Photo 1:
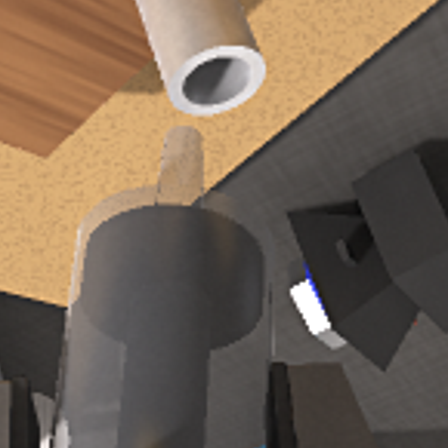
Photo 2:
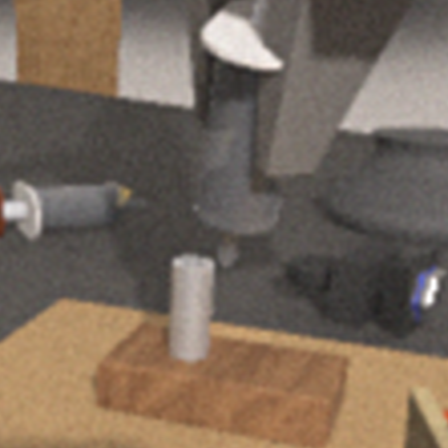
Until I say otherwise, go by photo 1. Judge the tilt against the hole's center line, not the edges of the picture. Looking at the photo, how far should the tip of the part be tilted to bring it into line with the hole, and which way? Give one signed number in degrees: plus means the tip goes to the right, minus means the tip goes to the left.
-17°

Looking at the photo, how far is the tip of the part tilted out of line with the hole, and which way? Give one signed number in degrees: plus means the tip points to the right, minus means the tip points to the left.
17°

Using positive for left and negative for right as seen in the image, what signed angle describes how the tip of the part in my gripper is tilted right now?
-17°

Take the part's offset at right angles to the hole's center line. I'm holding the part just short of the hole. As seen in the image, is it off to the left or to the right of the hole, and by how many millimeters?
To the left, 6 mm

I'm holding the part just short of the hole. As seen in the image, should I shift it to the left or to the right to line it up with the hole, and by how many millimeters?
To the right, 6 mm

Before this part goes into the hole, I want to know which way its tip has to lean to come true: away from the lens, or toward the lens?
Toward the lens

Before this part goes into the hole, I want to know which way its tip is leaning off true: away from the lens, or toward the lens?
Away from the lens

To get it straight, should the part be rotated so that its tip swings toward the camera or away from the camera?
Toward the camera

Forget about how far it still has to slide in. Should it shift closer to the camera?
Yes

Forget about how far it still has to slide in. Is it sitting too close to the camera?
No
